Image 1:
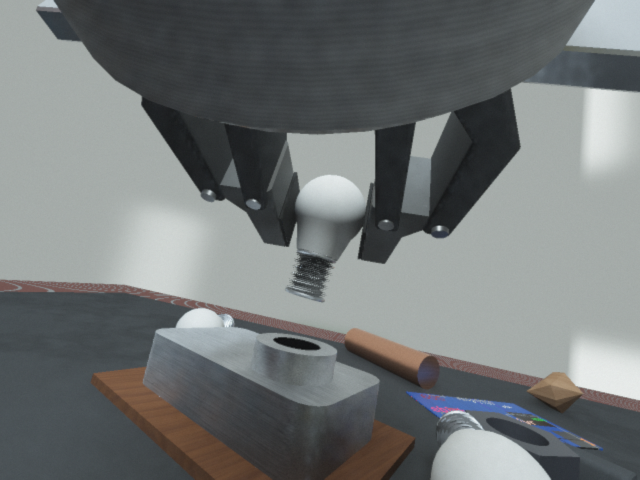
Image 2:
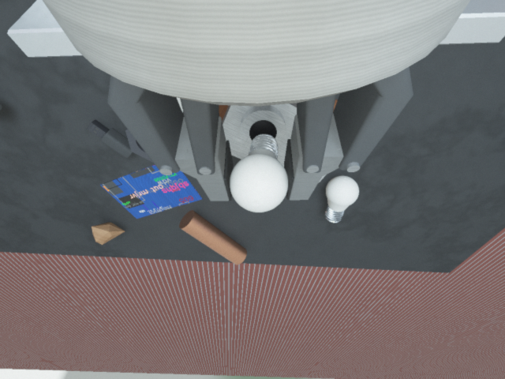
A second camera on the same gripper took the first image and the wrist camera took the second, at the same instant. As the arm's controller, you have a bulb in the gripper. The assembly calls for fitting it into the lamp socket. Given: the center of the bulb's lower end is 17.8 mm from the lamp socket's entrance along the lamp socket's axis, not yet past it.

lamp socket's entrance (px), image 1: (296, 343)
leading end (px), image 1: (304, 296)
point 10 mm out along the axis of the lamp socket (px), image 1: (302, 316)
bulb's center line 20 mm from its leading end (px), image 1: (319, 247)
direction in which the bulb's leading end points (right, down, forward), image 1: [-0.29, 0.95, -0.13]
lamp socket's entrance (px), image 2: (263, 133)
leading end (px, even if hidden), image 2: (264, 146)
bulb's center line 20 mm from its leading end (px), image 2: (261, 165)
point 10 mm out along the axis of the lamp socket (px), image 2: (263, 140)
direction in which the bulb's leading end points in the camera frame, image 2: [0.12, -0.66, 0.74]
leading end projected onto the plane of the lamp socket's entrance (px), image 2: (263, 132)
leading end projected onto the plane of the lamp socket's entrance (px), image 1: (295, 343)
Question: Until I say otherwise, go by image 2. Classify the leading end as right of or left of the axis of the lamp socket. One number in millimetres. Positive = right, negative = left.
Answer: 0.5
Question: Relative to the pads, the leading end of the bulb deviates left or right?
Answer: right
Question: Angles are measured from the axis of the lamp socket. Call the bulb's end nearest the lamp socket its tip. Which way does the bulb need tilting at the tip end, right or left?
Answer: Left
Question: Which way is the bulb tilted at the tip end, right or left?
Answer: Right
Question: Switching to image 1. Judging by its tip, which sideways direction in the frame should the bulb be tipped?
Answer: Right
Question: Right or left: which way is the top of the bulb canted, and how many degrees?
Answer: Right, 6.1 degrees
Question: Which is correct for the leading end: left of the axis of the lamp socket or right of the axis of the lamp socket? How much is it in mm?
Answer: 0.6 mm left
